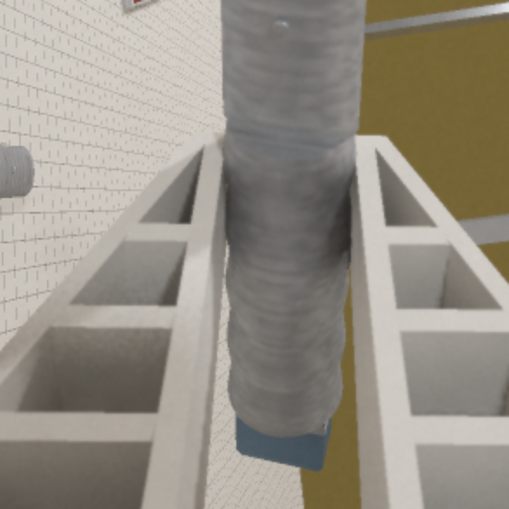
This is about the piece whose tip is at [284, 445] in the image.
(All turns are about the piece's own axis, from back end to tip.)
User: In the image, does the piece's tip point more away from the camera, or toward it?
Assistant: Away
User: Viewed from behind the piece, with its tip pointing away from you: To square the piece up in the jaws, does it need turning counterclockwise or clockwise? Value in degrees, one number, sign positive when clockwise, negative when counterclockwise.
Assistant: -13
